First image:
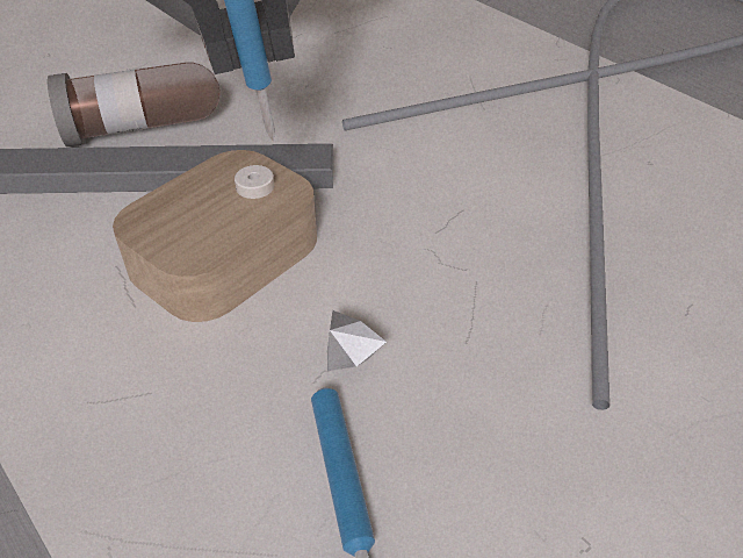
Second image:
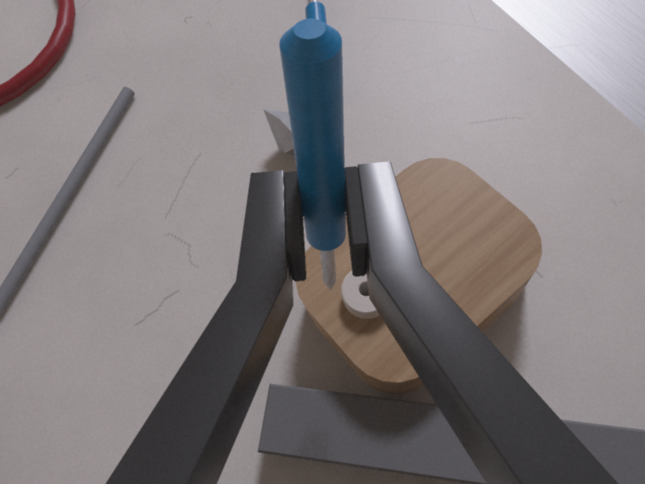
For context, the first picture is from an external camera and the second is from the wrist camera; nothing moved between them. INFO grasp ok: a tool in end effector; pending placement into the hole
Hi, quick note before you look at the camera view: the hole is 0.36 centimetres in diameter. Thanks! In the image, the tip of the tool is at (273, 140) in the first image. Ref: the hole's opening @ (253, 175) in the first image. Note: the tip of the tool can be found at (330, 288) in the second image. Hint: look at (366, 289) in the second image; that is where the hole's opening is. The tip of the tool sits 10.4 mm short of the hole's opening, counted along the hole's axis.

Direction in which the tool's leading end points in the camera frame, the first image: [0.07, 0.60, 0.80]
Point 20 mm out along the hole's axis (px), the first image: (245, 121)
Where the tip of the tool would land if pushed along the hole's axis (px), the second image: (335, 302)
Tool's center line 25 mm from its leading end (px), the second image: (325, 227)

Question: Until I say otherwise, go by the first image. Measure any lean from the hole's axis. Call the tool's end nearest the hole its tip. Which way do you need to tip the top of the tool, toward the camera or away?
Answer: away

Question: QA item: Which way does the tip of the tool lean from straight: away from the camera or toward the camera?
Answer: The tip leans 8° away from the camera.

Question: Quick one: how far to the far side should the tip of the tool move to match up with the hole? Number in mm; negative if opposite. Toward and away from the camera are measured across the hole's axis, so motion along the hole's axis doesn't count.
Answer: -3.0

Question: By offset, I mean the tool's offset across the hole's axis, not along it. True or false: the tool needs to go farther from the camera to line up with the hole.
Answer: False
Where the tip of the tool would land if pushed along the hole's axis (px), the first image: (276, 167)
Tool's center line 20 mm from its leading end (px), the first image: (260, 89)
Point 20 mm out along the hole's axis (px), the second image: (359, 257)

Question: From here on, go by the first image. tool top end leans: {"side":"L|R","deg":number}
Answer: {"side":"L","deg":5}

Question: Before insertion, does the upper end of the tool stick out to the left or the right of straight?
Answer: left

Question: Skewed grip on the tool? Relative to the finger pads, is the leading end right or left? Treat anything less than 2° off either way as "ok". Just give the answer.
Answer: ok

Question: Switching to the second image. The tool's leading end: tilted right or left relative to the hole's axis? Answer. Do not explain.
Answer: Left

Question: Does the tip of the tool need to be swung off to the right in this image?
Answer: Yes.

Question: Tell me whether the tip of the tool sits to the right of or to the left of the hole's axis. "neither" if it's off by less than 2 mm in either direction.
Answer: Left
